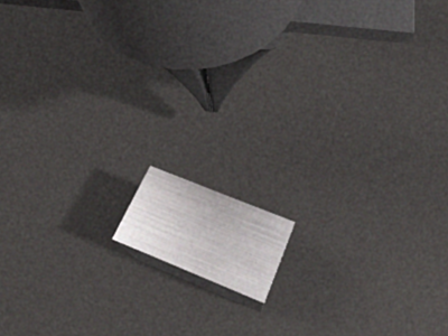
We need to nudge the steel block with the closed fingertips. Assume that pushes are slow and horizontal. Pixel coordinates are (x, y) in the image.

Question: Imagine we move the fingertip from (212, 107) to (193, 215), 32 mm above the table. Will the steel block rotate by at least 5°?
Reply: Yes
